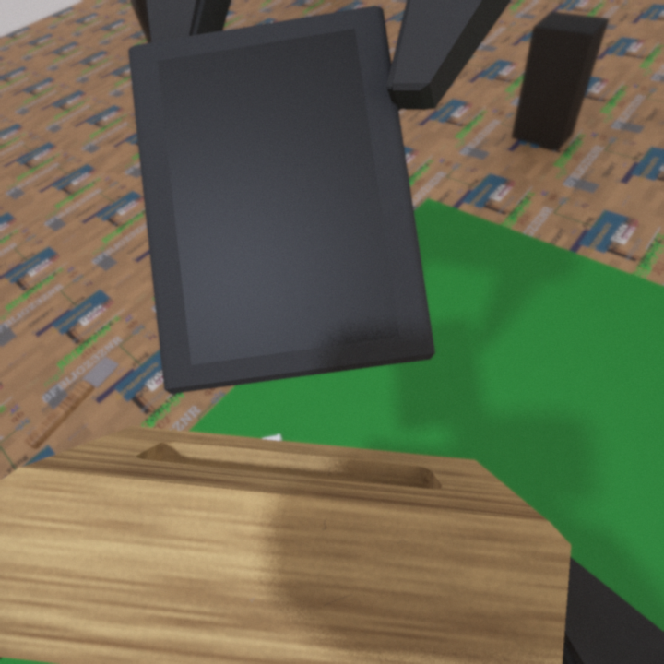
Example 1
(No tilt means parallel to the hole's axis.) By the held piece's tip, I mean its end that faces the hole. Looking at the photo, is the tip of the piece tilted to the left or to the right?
To the right.

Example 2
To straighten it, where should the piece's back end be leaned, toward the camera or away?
It should be leaned toward the camera.

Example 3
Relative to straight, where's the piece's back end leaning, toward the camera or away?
It's leaning away from the camera.

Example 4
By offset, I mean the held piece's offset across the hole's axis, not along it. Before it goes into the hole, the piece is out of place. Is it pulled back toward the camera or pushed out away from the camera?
Pushed out
